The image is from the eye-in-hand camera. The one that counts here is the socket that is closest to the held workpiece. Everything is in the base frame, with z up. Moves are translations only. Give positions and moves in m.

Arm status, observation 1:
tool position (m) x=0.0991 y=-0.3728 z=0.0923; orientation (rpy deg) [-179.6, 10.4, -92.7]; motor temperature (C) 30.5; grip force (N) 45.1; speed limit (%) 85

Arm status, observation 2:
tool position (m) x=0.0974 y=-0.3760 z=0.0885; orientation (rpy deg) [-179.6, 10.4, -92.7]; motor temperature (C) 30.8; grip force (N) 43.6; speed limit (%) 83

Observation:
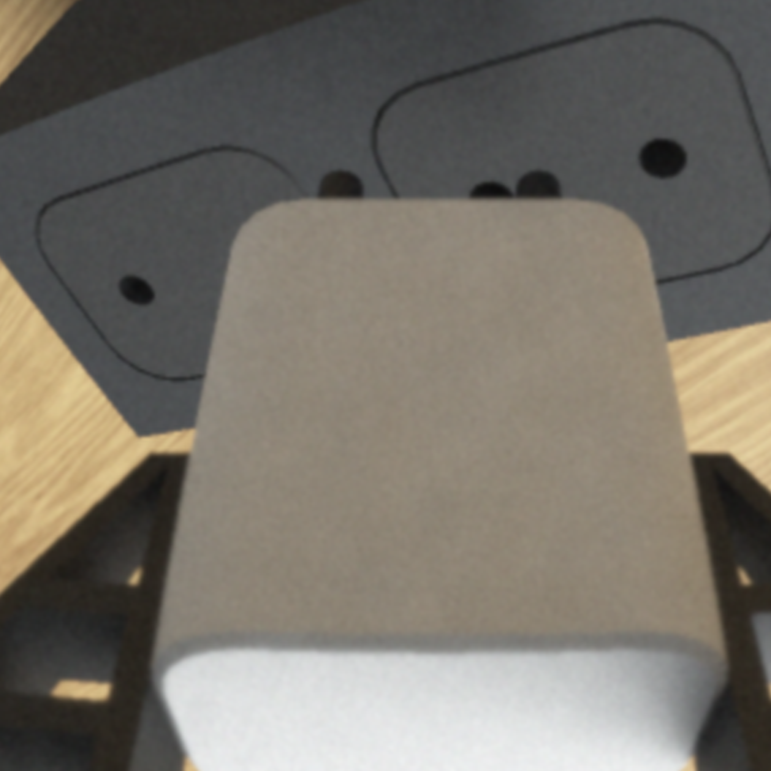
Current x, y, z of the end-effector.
x=0.0974 y=-0.3760 z=0.0885
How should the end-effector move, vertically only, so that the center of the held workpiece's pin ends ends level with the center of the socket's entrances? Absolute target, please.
x=0.0974 y=-0.3760 z=0.0797
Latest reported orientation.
[-179.6, 10.4, -92.7]
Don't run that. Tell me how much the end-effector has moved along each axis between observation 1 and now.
x=-0.0017 y=-0.0032 z=-0.0038
